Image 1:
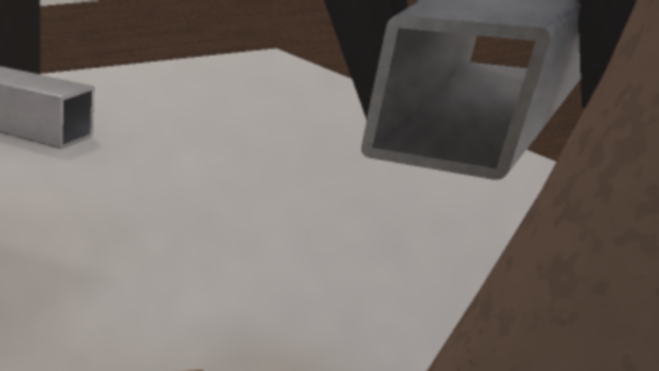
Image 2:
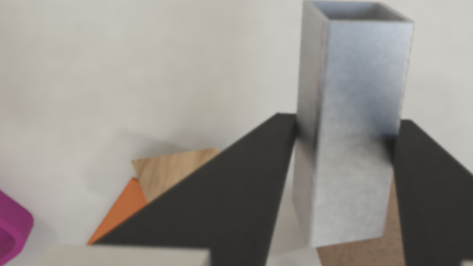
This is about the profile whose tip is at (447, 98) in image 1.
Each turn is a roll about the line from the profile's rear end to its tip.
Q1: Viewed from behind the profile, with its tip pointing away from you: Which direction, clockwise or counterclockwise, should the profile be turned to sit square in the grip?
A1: Clockwise
